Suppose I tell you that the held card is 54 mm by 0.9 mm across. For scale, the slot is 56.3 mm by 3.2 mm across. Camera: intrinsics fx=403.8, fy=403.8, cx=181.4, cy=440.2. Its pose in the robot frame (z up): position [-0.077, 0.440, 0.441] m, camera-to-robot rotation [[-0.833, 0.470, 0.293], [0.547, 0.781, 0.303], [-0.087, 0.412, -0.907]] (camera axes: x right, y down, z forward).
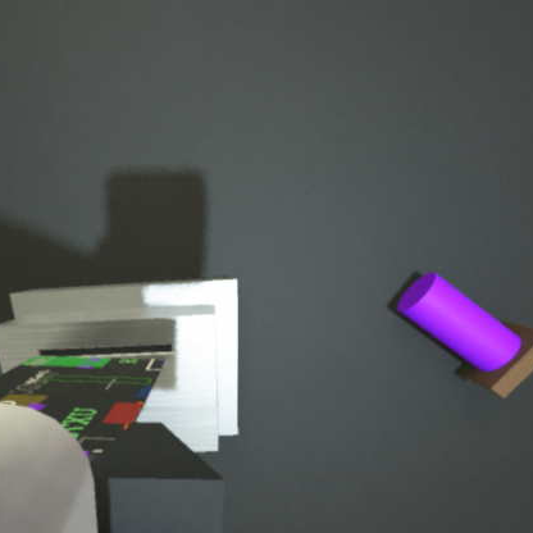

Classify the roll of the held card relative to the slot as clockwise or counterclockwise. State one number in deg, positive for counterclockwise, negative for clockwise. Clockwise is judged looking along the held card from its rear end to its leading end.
-4
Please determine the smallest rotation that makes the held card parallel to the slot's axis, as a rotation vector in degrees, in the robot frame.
[0, 0, 0]
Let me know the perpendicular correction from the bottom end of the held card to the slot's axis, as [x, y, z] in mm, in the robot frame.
[-2.5, -1.4, 0.0]
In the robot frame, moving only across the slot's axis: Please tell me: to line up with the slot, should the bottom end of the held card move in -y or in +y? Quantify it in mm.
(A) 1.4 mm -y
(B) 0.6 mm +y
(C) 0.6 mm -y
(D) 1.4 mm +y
A
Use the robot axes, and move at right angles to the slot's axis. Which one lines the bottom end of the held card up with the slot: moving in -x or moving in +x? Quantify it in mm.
-x, 2.5 mm
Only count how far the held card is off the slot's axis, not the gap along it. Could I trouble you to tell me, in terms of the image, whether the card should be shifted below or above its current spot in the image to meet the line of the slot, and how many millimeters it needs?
Above, 2.5 mm
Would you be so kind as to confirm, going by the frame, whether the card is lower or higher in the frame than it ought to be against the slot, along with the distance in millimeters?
Lower, 2.5 mm
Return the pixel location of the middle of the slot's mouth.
(104, 351)
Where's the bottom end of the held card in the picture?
(100, 358)
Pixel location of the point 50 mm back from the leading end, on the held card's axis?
(55, 397)
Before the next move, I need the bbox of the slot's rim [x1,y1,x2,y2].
[38, 344, 172, 357]
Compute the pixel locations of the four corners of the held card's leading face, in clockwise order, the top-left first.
(39, 355), (162, 359), (162, 361), (39, 358)
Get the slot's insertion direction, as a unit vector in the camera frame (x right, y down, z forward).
[0.09, -0.41, 0.91]
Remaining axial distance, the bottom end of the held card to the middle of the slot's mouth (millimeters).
2.8 mm
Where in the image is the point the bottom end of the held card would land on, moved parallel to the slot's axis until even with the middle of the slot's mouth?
(102, 357)
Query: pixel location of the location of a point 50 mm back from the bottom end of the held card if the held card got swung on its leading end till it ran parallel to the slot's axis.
(55, 397)
